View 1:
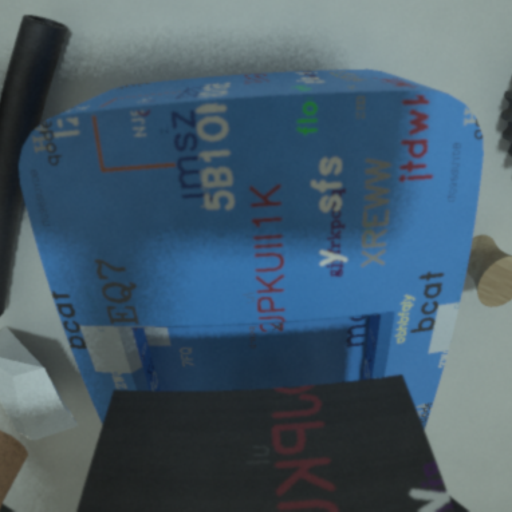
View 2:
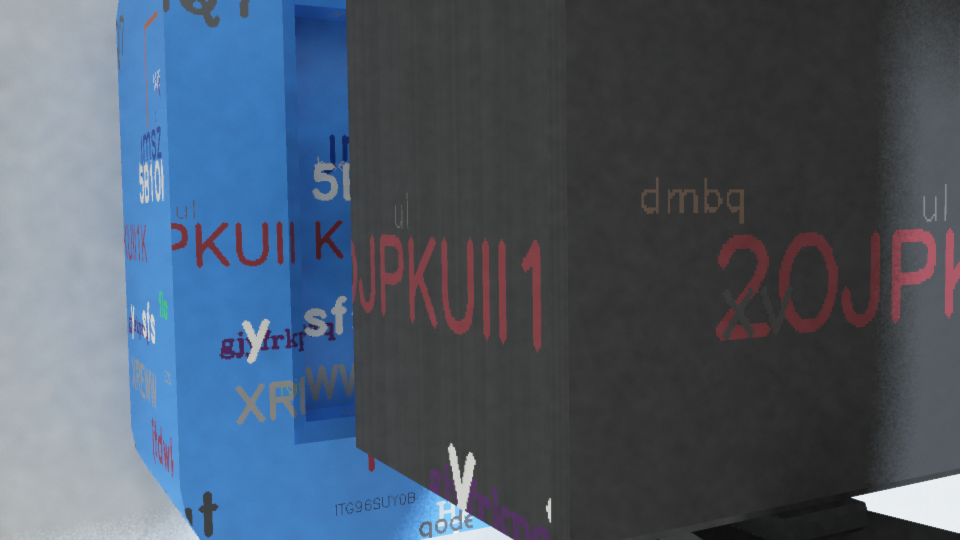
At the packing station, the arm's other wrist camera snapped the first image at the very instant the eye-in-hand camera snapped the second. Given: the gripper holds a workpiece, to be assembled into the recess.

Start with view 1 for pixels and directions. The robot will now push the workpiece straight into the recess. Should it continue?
Yes. It's lined up and straight, so push it straight in.
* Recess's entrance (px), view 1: (261, 413)
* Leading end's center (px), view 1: (263, 462)
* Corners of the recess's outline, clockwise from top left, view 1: (129, 334), (383, 320), (359, 460), (172, 469)
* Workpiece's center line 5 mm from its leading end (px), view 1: (264, 483)
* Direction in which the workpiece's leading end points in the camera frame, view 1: [0.00, -0.36, 0.93]
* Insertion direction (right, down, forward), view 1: [0.01, -0.36, 0.93]
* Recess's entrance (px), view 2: (491, 212)
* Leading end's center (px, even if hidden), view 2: (546, 211)
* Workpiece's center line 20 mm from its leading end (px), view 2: (660, 209)
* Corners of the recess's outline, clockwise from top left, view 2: (299, 0), (644, 32), (647, 384), (311, 425)
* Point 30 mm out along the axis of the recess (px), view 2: (641, 208)
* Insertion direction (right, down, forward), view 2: [-0.47, -0.04, 0.88]
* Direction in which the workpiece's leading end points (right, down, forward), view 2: [-0.47, -0.05, 0.88]
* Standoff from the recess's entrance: 13.1 mm
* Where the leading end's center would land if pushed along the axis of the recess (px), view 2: (490, 212)
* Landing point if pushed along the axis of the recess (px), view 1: (261, 413)
